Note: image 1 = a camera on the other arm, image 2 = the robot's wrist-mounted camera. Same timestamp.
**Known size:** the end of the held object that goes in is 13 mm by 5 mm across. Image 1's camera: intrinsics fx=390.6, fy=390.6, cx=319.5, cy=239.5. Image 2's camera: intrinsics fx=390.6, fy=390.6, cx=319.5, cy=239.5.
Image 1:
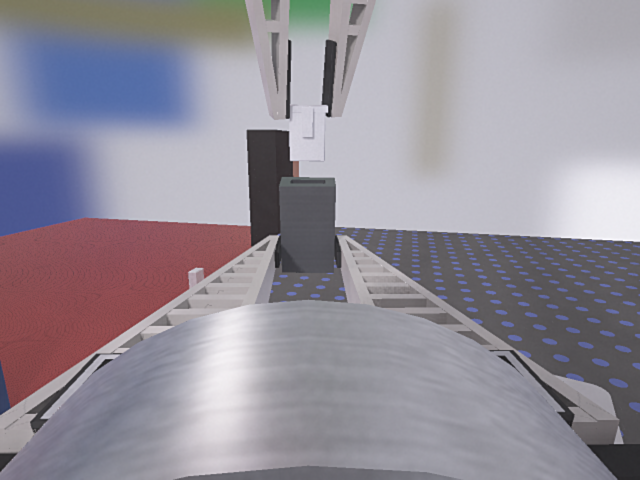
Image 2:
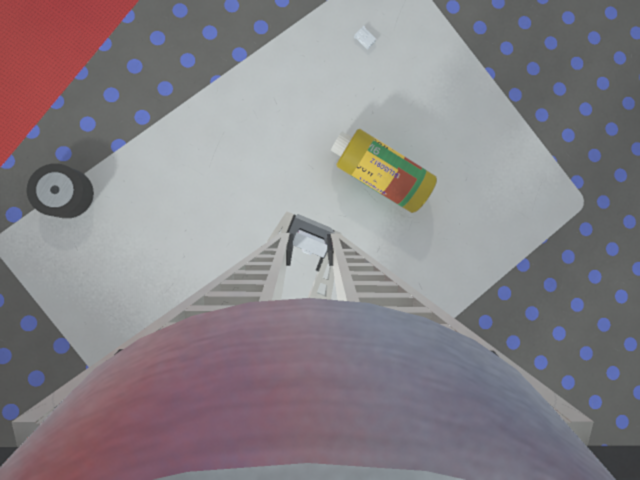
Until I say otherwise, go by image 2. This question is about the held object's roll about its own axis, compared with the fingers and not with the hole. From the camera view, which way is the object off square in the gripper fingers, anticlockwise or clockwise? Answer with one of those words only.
clockwise
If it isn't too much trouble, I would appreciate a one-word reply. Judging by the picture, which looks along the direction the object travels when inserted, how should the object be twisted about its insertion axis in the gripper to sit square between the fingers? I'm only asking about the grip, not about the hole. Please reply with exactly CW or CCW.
CCW
